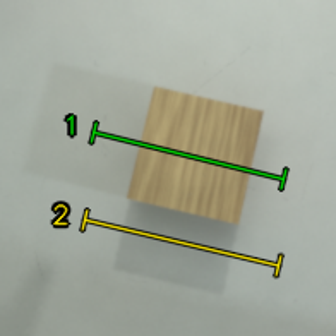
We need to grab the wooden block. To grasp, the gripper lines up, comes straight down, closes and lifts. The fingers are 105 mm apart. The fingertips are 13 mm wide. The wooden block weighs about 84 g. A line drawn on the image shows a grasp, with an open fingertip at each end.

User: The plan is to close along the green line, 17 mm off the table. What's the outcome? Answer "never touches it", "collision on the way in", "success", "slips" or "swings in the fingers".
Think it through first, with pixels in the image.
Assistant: Open fingertips: (93, 132) and (283, 179)
Way in: clear.
The fingers overlap it by 24 mm from their tips.
Width at the pads: 57 mm
Once gripped, the pads press on it head-on.
Weight: about 84 g
Center of mass: (196, 156), 0 mm horizontally from the middle of where it's gripped
The pads can hold that.
Answer: success
